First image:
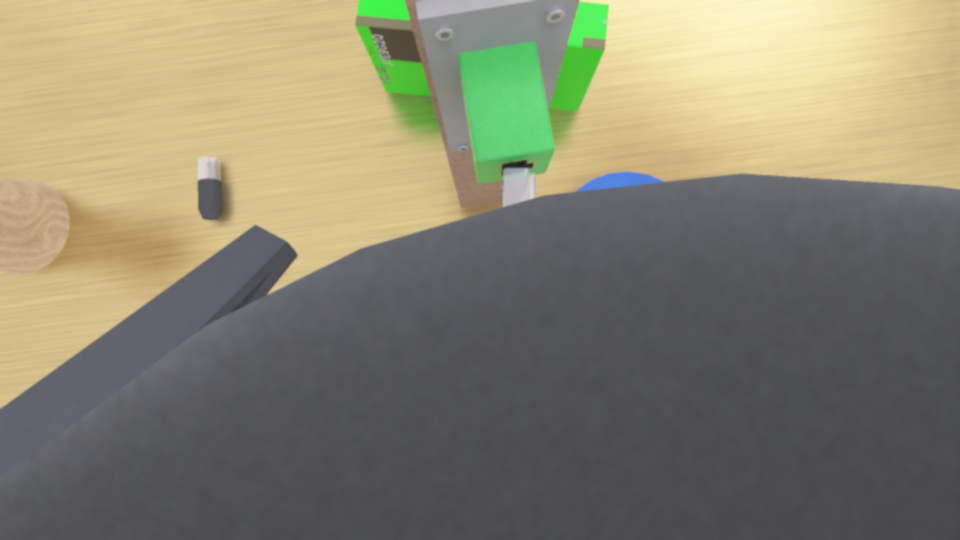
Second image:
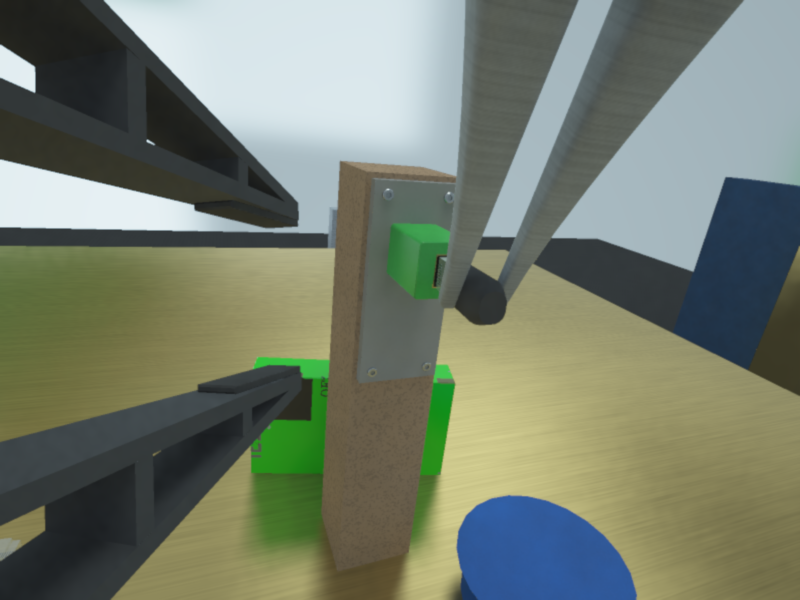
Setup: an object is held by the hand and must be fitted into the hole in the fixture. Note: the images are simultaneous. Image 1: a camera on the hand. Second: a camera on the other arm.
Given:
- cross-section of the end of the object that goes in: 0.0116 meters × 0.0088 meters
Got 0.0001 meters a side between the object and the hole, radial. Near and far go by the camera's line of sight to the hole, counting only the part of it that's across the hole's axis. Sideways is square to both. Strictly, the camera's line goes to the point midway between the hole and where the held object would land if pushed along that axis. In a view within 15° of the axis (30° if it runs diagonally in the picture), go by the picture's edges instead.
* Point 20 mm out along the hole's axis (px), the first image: (525,237)
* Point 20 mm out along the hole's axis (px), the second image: (470,290)
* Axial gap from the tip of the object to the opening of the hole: 2.1 mm
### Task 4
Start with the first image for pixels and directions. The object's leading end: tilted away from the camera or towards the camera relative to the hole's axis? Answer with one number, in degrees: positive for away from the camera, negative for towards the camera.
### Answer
+5.2
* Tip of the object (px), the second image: (446,273)
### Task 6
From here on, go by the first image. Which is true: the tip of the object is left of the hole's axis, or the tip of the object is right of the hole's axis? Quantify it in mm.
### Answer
0.0 mm
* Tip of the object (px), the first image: (514,175)
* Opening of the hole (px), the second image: (443,271)
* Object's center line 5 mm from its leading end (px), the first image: (515,192)
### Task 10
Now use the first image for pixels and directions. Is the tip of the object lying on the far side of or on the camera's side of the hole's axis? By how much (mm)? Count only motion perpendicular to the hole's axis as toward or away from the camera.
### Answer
Far side, 0.1 mm
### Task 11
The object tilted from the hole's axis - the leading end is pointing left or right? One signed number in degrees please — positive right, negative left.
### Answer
+8.2
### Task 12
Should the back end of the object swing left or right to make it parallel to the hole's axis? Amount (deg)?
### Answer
Right, 8.2 degrees
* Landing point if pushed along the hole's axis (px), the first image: (513,168)
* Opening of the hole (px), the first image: (513,168)
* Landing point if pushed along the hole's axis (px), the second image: (443,271)
